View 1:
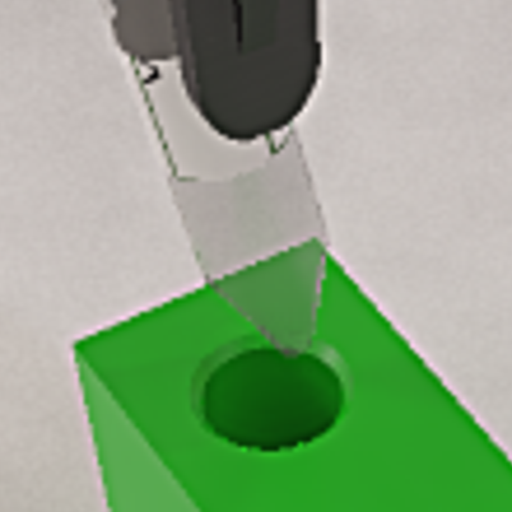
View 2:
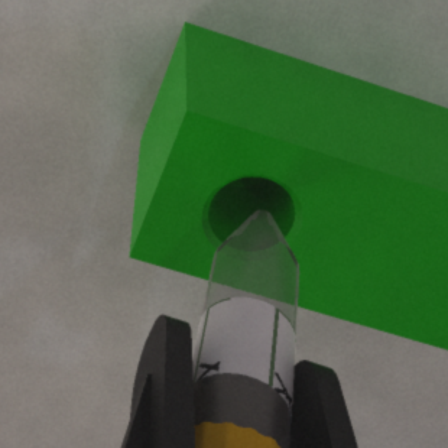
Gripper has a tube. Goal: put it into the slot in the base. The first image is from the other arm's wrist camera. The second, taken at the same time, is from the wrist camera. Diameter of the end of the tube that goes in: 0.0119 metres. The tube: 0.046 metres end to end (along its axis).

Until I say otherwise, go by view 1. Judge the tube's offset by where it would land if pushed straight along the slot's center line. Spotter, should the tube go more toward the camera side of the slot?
Yes
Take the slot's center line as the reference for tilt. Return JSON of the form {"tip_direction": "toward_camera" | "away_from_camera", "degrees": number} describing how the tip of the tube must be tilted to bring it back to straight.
{"tip_direction": "away_from_camera", "degrees": 4}
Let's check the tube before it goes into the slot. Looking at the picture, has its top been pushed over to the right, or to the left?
Left
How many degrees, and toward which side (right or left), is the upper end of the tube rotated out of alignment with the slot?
11° to the left
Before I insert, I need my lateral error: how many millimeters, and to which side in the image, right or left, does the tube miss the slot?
2.8 mm, right
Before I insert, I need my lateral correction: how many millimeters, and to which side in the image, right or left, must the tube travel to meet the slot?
2.8 mm, left
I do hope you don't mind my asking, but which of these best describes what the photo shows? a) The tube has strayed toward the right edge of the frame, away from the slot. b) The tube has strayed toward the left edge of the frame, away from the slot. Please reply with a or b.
a
